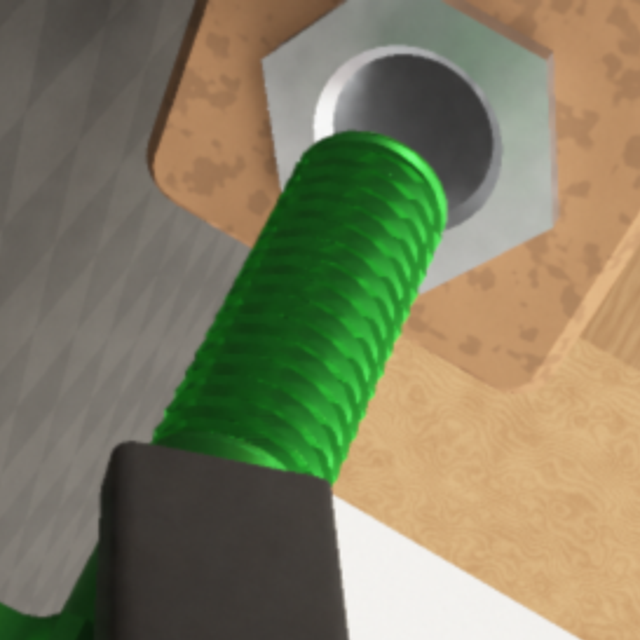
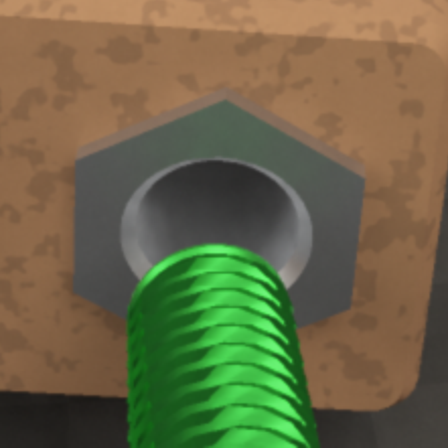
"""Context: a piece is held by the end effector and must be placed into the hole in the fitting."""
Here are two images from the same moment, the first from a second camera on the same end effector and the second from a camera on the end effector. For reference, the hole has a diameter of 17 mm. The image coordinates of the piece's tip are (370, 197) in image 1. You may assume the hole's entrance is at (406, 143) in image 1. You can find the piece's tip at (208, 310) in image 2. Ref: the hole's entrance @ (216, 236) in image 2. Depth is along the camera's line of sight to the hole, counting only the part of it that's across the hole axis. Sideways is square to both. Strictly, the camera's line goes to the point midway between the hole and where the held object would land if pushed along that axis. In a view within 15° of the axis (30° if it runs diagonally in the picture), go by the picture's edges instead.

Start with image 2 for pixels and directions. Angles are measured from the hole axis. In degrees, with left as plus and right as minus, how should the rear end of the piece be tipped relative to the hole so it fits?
+7°
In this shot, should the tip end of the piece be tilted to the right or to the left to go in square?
It should be tilted to the right.
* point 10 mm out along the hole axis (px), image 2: (210, 304)
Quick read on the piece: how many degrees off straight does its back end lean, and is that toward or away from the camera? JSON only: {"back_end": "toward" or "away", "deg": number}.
{"back_end": "toward", "deg": 7}
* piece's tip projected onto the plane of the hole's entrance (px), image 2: (216, 234)
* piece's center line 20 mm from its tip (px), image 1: (303, 336)
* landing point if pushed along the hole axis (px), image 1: (409, 144)
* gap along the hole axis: 11.2 mm
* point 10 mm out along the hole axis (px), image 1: (371, 190)
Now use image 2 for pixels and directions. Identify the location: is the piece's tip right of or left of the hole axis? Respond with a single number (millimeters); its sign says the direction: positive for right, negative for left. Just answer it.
-0.1
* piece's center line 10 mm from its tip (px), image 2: (216, 379)
